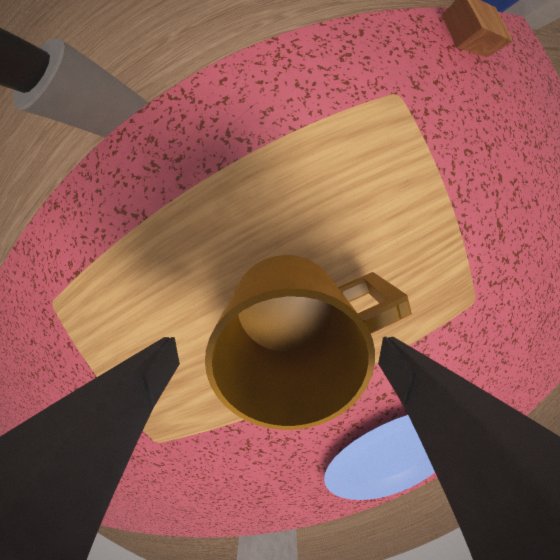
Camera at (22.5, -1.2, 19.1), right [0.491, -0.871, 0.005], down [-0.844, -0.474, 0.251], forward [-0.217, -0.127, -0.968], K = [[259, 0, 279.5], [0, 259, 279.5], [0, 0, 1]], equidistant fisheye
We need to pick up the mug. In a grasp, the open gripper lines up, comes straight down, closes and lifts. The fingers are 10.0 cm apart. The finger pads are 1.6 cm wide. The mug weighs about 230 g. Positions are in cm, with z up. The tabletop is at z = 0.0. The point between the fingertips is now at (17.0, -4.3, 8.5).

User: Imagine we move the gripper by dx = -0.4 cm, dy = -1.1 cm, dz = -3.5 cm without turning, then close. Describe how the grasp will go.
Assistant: It's held firmly, and lifts cleanly.

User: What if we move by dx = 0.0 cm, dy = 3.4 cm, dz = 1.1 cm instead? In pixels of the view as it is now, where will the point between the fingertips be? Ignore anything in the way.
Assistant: (208, 332)

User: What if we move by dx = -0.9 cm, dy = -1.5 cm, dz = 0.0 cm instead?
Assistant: (297, 379)
